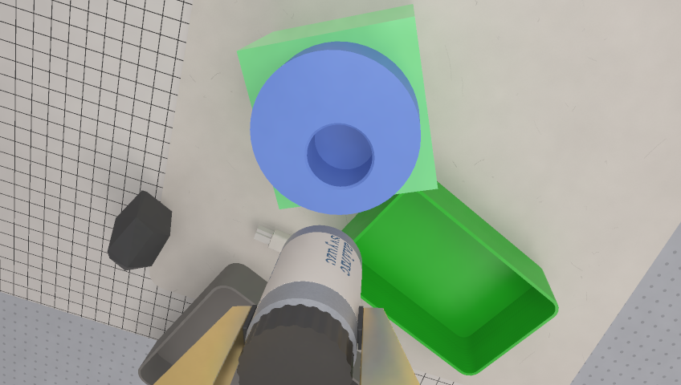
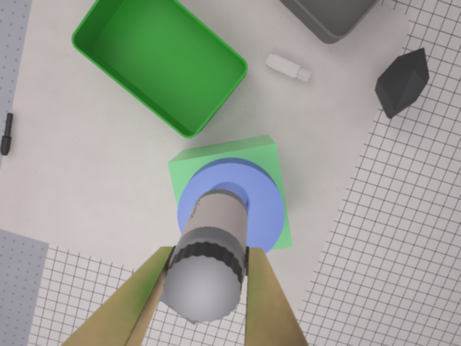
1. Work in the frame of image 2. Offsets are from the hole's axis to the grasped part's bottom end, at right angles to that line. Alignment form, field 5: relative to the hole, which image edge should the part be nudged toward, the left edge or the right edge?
Right edge
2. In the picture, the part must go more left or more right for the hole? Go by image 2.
More right
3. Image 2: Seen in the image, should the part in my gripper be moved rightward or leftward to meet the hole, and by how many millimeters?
Rightward, 4 mm
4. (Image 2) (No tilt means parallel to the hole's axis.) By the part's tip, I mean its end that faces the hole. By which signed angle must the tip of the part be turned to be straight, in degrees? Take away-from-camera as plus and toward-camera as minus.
+7°
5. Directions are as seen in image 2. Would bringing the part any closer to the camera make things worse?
Yes
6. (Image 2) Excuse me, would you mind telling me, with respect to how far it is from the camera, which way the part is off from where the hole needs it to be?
Too near the camera
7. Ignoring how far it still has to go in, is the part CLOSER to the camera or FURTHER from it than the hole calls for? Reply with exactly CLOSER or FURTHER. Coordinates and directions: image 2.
CLOSER
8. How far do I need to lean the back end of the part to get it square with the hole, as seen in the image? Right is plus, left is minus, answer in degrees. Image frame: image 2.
2°
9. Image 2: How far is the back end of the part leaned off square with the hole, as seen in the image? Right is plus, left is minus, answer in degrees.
-2°
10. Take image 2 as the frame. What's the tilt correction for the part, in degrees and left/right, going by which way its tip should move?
2° left
